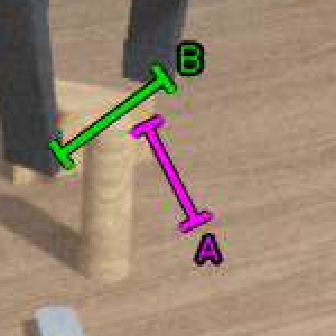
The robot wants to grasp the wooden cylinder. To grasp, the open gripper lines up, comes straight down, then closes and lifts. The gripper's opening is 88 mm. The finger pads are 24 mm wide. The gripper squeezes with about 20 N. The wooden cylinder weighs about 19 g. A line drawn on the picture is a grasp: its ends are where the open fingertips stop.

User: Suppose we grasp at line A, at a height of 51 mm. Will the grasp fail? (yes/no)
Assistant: yes
